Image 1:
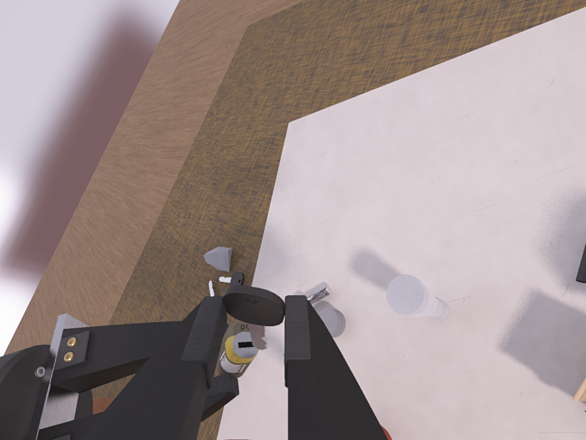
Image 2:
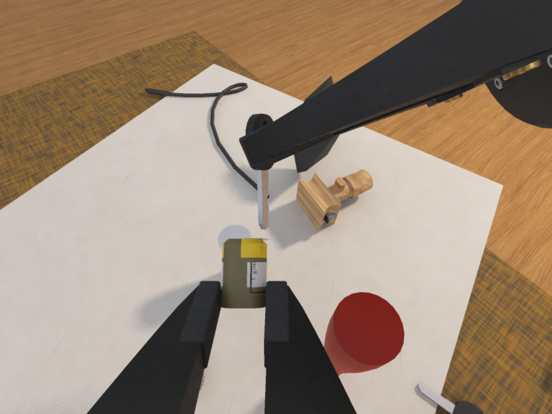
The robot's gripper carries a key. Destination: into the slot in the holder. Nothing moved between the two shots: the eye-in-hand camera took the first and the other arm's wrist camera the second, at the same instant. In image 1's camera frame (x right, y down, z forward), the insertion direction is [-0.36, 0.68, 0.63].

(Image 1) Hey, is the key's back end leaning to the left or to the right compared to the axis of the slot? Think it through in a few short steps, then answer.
Tip at (261, 347)
30 mm back along its center line: (255, 315)
If it were straight, that would be at (283, 313)
The difference has a component of 26.7 px to the left
At about 2.49 px/mm, that's 26.7 / 2.49 = 10.7 mm
Its back end leans asin(10.7 / 30) = 21° that way, so its tip points to the right
So: Left
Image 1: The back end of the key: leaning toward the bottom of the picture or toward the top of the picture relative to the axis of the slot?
Down
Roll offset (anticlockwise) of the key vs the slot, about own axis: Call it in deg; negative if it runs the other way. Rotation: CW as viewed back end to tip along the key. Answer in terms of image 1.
-24
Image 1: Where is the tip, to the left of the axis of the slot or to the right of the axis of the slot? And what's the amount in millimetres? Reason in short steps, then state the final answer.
Tip at (261, 347), slot at (246, 344)
Gap along the axis ≈ 5.0 mm
Pushed straight in, it lands at (257, 352)
Its miss has a component of 12.6 px to the right
Scale that way ≈ 2.12 px/mm
Offset = 12.6 / 2.12 = 5.9 mm
So: Right, 5.9 mm
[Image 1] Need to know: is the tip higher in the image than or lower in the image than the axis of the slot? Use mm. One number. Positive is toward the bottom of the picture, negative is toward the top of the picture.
2.5
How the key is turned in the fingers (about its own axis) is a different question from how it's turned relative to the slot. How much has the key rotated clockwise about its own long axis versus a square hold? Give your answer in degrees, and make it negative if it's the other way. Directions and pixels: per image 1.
12
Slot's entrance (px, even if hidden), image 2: (254, 239)
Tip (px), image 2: (264, 228)
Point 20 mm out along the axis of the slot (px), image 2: (254, 193)
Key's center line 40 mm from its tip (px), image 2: (262, 135)
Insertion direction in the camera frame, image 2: [0.00, 0.98, -0.18]
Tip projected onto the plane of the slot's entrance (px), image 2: (264, 240)
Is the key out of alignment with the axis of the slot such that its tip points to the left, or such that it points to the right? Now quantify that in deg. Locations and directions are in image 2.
Right, 2°
